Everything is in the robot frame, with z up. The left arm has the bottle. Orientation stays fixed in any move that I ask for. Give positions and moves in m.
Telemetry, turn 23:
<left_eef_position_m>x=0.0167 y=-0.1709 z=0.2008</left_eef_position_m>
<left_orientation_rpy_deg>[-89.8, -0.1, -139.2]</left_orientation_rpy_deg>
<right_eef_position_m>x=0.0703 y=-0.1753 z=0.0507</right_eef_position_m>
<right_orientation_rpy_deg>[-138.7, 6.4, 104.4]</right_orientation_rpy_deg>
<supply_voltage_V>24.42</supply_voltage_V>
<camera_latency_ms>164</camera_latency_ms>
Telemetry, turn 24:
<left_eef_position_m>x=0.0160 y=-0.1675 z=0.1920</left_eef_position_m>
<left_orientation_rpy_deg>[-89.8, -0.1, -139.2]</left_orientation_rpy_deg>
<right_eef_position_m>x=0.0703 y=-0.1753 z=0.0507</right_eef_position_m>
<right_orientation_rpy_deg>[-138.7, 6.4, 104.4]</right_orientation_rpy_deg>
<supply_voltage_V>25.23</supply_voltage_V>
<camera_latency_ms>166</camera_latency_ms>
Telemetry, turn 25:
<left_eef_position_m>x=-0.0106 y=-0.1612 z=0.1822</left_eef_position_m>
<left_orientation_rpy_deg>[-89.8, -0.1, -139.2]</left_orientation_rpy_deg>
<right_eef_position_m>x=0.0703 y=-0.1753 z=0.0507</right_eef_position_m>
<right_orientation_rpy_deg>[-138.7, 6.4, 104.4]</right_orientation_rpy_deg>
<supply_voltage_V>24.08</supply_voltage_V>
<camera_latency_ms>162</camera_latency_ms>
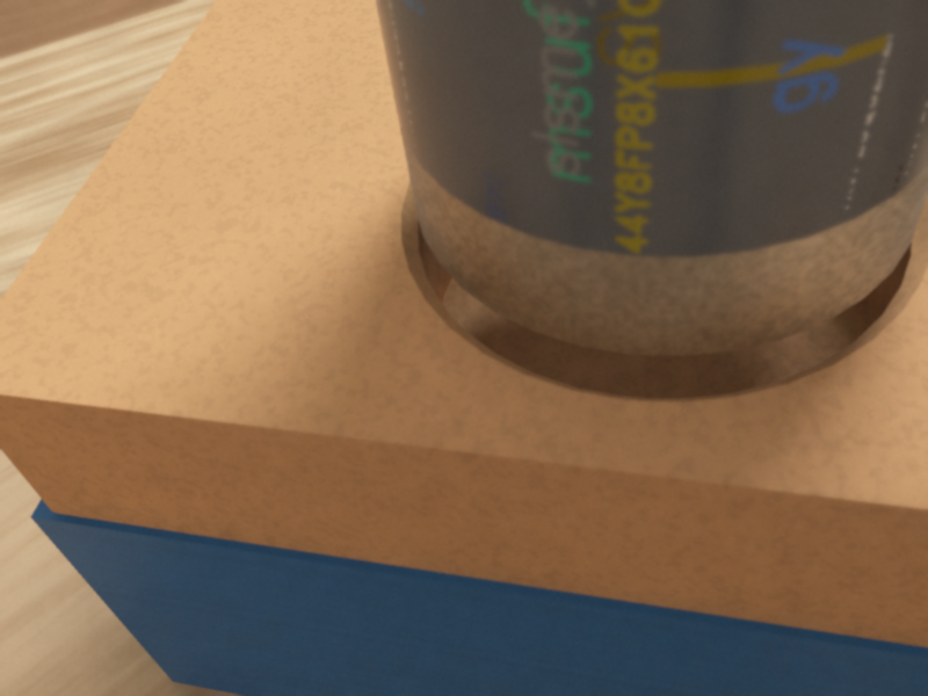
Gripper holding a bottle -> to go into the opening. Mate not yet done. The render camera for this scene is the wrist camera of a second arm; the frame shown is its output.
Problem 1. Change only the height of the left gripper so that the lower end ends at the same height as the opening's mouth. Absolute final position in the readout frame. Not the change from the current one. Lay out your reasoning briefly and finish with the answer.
Now at x=-0.0106 y=-0.1612 z=0.1822
Move by x=0.0000 y=0.0000 z=-0.0028
x: -0.0106 + 0.0000 = -0.0106
y: -0.1612 + 0.0000 = -0.1612
z: 0.1822 - 0.0028 = 0.1794
So: x=-0.0106 y=-0.1612 z=0.1794
